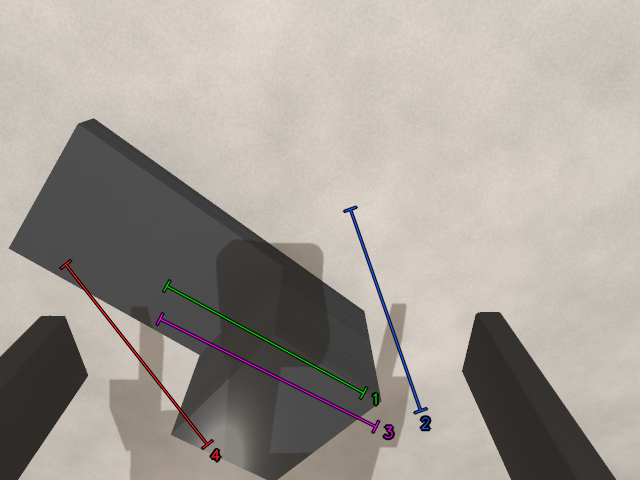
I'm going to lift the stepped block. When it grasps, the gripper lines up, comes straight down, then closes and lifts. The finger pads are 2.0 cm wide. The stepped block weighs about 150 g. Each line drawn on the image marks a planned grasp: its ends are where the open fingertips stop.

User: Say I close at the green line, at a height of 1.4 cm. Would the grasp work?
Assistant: Yes
